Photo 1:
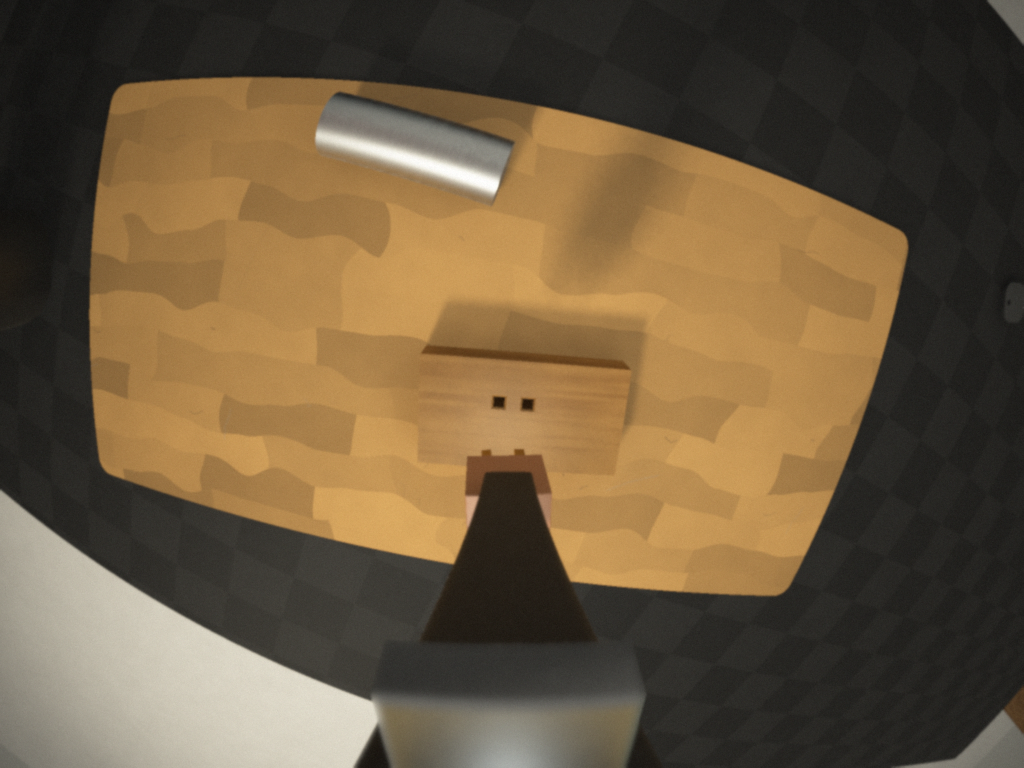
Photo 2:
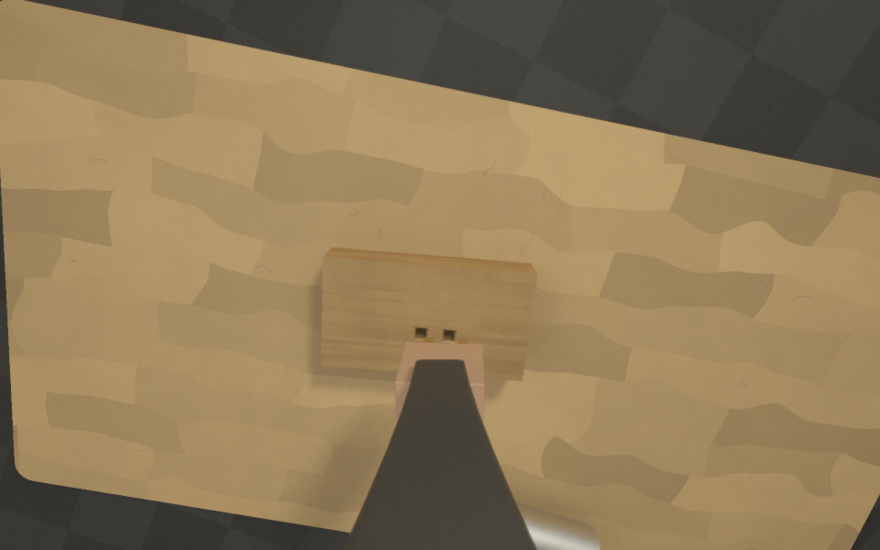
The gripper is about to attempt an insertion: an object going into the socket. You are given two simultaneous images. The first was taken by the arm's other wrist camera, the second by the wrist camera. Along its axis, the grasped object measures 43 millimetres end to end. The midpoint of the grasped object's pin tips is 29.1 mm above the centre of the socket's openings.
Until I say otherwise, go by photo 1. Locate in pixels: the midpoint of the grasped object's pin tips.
(502, 453)
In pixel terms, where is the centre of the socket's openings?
(513, 403)
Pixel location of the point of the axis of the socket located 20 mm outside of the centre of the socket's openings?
(514, 420)
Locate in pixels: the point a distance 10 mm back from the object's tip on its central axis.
(503, 465)
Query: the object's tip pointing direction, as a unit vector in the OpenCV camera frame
[-0.05, -0.29, 0.95]
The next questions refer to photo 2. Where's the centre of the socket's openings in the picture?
(434, 335)
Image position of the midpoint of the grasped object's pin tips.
(445, 342)
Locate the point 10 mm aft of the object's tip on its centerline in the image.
(444, 354)
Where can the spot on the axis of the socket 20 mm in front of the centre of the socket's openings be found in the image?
(434, 355)
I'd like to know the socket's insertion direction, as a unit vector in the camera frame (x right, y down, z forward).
[0.01, -0.29, 0.96]
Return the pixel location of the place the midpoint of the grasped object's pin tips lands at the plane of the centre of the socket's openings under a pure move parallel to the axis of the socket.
(445, 313)
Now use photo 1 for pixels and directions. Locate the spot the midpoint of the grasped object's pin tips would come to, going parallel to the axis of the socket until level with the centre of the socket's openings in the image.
(502, 425)
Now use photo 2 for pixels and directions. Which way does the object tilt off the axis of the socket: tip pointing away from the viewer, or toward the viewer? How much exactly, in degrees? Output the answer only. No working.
0.3 degrees away
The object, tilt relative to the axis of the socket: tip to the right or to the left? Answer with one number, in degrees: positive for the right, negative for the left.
2.6
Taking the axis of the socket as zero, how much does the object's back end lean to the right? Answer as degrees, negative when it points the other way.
-2.6
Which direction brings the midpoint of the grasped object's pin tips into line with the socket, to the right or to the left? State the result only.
left
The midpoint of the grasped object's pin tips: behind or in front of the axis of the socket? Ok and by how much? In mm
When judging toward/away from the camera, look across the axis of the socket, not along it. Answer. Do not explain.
10 mm in front
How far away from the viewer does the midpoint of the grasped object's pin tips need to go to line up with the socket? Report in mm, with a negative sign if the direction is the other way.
10
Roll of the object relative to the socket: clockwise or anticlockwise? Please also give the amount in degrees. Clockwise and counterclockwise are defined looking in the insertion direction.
4.7 degrees anticlockwise
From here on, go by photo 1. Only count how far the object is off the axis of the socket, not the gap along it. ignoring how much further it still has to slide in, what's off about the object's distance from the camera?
it's too far
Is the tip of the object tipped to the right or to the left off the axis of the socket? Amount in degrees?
2.6 degrees left
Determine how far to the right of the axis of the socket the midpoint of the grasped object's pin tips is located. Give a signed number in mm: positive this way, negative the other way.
-5
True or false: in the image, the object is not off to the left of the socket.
False
